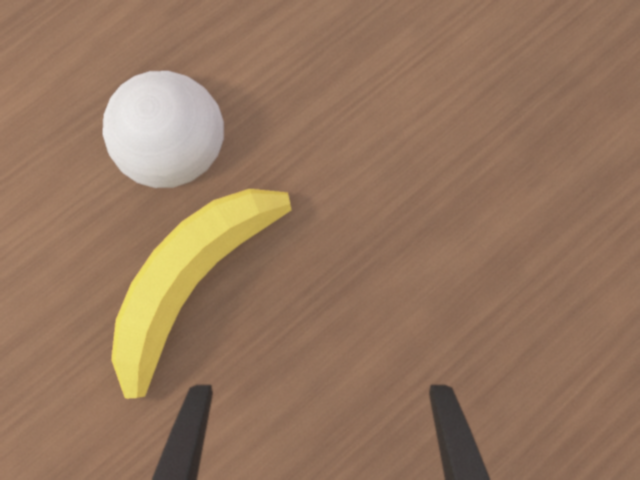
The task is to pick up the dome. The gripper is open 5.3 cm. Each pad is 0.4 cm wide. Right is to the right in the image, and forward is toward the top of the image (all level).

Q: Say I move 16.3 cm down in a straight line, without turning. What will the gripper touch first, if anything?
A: The table
